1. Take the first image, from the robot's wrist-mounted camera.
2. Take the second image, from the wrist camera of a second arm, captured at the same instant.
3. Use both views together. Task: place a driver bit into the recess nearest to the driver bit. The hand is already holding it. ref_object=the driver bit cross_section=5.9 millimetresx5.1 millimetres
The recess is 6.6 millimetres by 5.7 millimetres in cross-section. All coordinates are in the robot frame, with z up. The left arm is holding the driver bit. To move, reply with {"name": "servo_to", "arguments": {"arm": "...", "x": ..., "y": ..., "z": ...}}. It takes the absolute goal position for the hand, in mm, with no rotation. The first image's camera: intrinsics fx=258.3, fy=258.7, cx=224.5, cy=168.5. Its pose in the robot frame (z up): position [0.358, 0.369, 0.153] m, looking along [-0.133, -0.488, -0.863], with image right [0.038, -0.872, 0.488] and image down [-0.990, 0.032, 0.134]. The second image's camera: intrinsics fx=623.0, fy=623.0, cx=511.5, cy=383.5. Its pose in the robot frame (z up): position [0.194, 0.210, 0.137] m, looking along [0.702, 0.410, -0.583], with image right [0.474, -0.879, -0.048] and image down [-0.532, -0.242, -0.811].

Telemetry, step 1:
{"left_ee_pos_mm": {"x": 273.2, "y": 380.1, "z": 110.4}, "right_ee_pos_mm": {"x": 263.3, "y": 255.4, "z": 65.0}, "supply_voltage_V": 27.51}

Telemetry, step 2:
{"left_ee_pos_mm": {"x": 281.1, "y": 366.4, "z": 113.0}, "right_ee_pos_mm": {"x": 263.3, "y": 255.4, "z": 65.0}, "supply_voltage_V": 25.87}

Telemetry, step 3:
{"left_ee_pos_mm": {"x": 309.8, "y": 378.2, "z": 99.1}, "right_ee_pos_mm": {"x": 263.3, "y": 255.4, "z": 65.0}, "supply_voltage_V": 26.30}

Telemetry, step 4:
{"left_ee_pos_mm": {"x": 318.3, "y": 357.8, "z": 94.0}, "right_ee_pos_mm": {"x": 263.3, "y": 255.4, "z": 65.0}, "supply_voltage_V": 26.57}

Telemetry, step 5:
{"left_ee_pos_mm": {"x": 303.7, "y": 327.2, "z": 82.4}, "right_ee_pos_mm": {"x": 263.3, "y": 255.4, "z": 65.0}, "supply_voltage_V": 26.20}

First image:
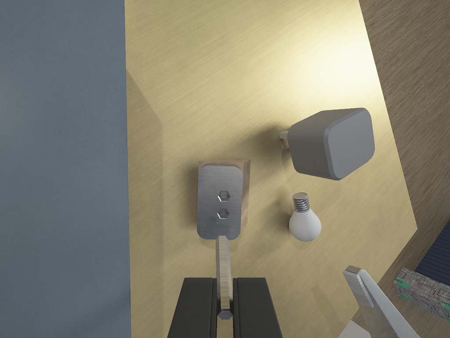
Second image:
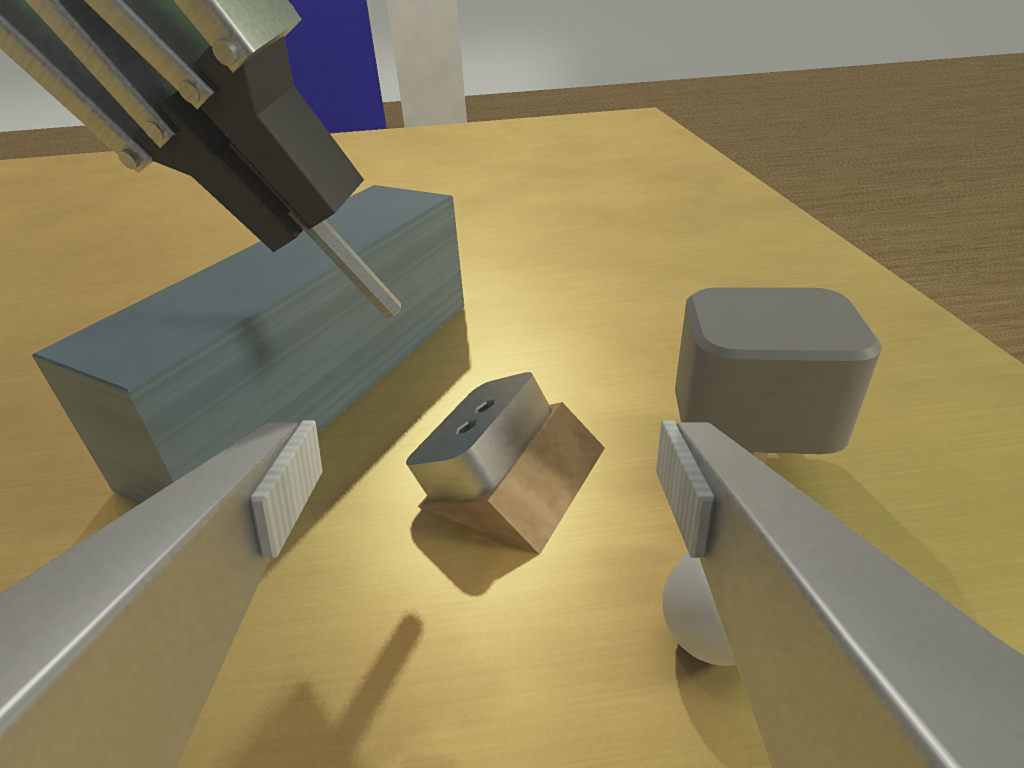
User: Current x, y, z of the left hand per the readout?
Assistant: {"x": 303.7, "y": 327.2, "z": 82.4}
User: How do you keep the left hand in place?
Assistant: {"name": "servo_to", "arguments": {"arm": "left", "x": 303.7, "y": 327.2, "z": 82.4}}
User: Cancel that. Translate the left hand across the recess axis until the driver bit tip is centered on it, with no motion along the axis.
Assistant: {"name": "servo_to", "arguments": {"arm": "left", "x": 303.6, "y": 326.4, "z": 82.8}}
